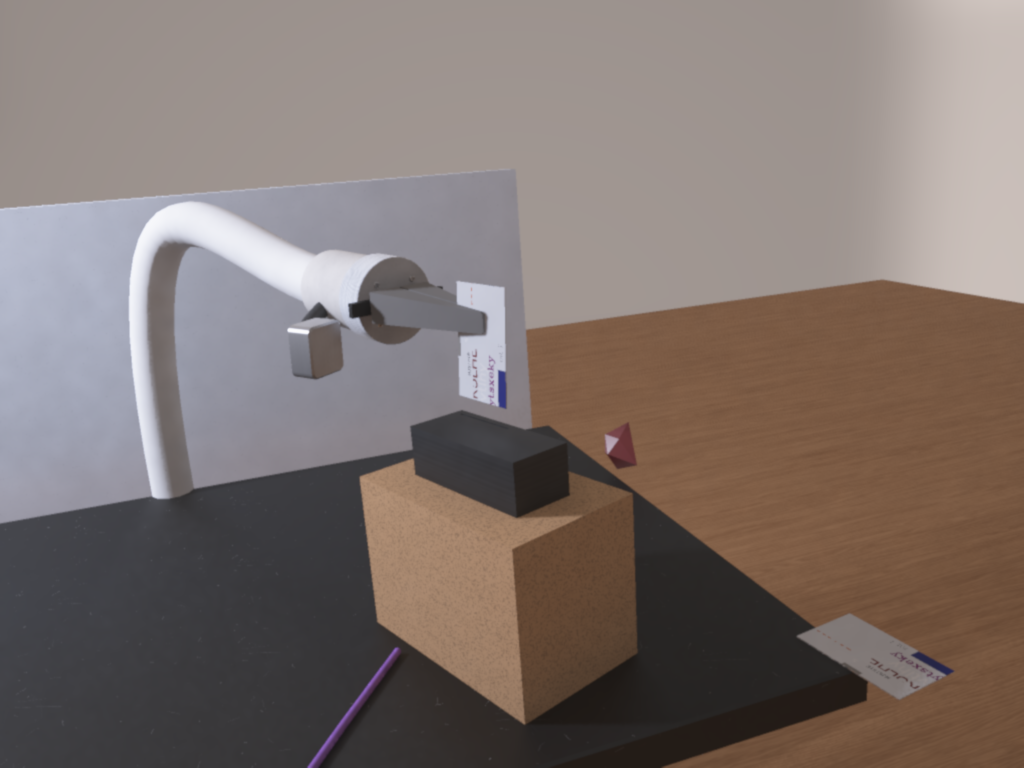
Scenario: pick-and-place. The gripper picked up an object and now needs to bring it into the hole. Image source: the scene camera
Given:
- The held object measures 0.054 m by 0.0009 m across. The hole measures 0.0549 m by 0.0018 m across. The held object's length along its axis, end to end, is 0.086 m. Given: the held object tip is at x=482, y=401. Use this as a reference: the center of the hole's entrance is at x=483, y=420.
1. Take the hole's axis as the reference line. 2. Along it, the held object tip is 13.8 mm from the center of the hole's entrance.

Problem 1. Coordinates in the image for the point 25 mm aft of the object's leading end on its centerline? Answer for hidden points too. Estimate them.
x=481, y=368
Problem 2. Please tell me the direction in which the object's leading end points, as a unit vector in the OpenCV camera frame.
[0.01, 0.97, 0.23]
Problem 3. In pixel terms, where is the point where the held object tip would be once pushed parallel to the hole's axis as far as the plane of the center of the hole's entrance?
x=484, y=419
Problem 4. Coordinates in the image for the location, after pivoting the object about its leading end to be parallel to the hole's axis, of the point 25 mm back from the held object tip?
x=480, y=368
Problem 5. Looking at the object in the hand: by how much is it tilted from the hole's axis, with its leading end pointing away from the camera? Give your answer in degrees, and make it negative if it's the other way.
-2
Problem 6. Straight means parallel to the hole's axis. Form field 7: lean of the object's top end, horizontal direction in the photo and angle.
Right, 3°
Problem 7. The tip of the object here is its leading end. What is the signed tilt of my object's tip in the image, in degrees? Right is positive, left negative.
-3°
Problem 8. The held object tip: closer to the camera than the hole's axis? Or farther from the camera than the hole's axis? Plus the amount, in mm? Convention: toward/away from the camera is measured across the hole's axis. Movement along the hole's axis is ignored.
Hard to tell from this view: somewhere between 5 mm closer and 5 mm farther. A closer look or another angle would help.
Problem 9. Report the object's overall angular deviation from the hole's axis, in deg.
4
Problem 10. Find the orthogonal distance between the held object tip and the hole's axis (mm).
3
